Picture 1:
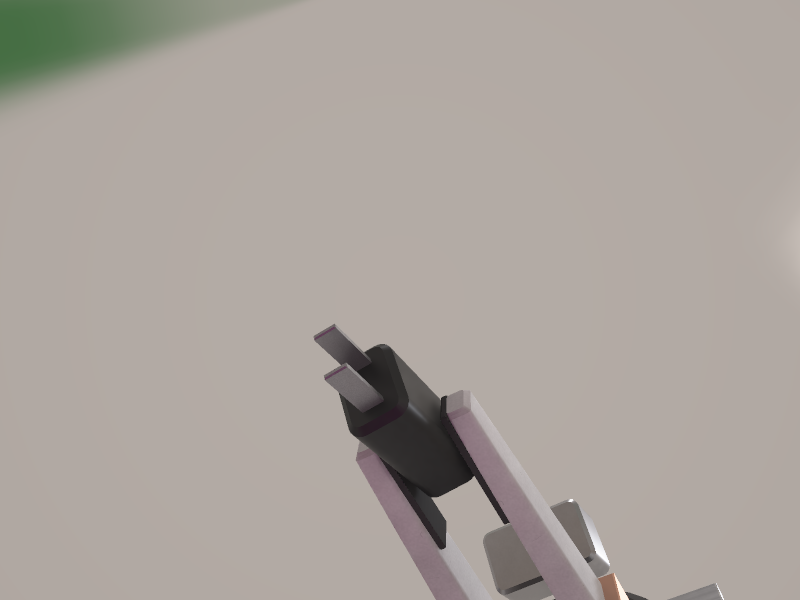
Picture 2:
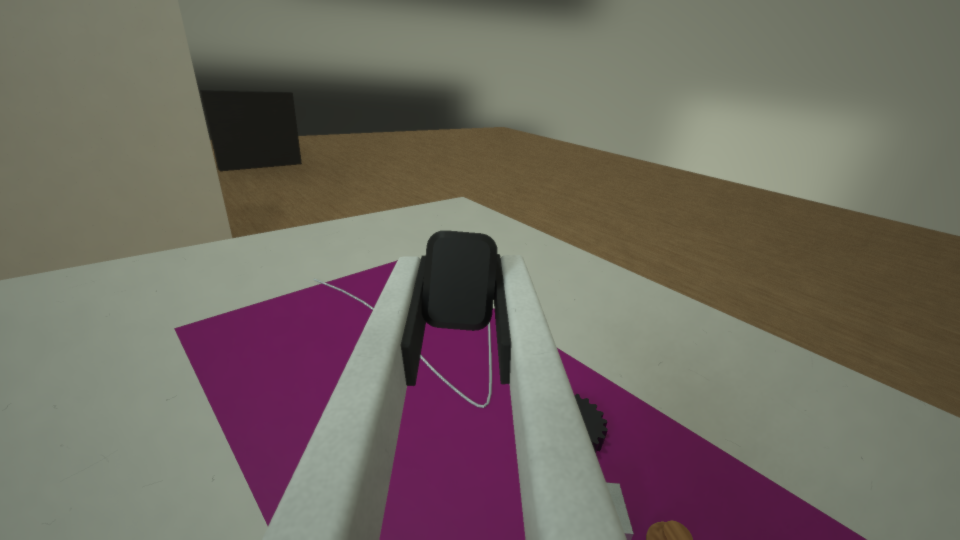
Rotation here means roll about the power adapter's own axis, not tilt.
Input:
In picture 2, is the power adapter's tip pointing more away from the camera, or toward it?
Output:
away

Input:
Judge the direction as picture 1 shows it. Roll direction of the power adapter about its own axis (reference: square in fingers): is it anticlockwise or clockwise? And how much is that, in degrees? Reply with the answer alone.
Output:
5.7° anticlockwise

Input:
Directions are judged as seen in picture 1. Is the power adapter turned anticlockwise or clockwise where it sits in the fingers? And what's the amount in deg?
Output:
5.7° anticlockwise

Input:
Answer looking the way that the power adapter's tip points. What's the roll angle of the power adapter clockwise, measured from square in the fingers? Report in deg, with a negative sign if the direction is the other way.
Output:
5.7

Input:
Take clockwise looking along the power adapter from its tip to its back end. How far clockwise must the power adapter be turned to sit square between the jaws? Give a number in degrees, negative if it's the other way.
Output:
5.7

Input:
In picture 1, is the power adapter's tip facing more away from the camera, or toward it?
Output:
toward
